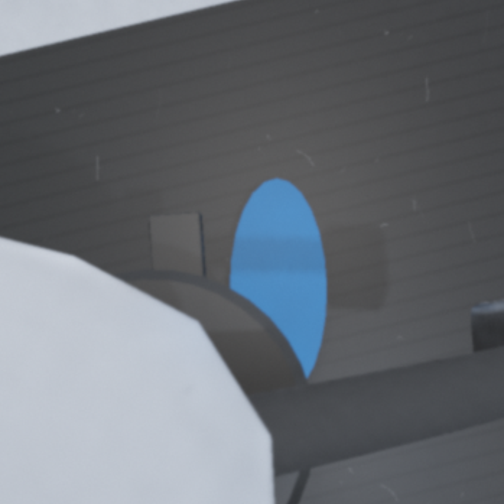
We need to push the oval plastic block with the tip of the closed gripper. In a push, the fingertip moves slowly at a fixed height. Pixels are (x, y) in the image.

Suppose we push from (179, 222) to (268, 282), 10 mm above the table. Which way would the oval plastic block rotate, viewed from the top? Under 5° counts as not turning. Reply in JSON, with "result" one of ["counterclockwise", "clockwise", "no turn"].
{"result": "no turn"}
